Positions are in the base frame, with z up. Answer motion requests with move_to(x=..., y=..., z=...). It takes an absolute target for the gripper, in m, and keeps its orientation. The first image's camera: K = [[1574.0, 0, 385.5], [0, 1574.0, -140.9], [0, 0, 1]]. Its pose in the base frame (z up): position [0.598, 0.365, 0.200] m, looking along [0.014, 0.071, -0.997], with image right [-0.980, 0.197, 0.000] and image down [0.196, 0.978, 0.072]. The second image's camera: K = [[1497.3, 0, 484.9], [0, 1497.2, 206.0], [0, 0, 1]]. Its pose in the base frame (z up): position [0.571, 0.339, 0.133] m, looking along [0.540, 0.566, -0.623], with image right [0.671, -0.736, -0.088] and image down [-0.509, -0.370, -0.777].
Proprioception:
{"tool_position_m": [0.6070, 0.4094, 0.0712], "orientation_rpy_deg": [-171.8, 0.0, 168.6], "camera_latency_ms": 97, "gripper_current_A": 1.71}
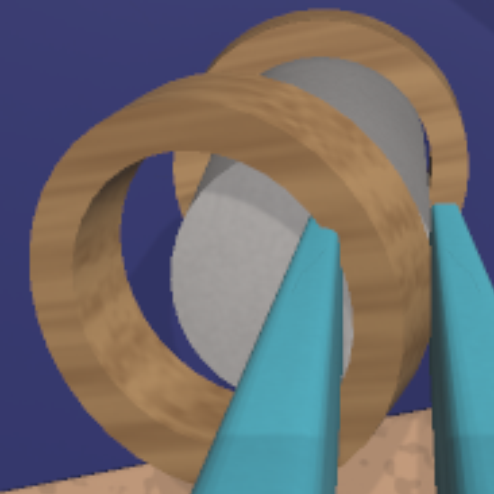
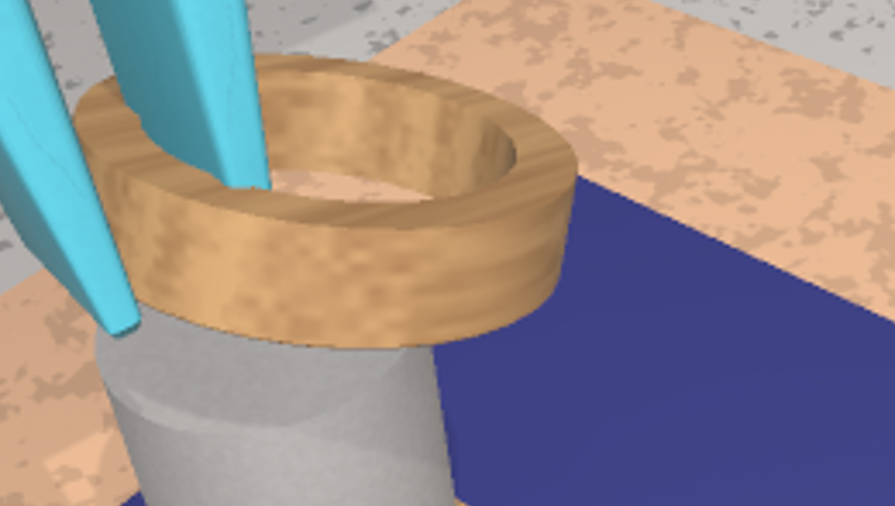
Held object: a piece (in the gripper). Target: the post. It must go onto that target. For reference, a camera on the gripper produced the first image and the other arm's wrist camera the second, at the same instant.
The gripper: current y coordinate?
0.4094
